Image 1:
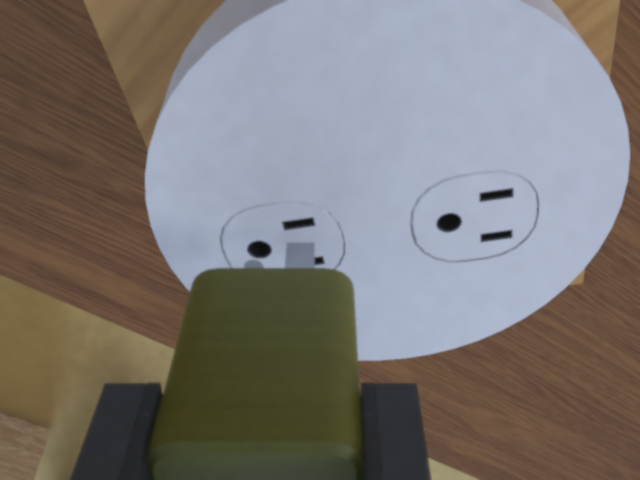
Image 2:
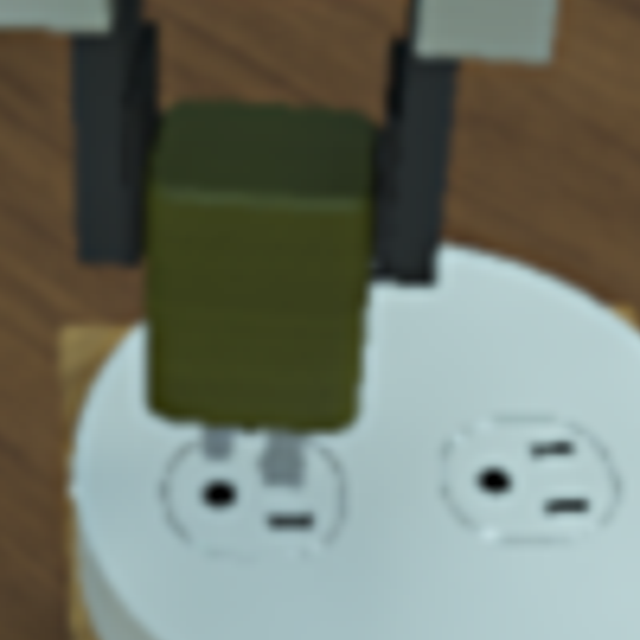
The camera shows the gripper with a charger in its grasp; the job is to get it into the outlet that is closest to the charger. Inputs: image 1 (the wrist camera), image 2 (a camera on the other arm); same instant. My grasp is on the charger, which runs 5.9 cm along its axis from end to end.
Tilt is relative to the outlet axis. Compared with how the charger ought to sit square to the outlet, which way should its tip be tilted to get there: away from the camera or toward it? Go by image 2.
Away from the camera
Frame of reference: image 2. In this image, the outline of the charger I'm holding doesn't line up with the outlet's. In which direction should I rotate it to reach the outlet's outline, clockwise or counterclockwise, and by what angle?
Counterclockwise, 10°.
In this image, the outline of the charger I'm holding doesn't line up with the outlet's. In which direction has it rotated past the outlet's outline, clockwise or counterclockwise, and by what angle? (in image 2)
Clockwise, 10°.
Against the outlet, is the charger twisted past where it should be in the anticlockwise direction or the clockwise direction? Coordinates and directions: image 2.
clockwise
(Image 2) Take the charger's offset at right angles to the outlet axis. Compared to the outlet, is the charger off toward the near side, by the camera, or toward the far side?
Toward the far side, 1 mm.
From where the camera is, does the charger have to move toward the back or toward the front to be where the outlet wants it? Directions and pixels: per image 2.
front
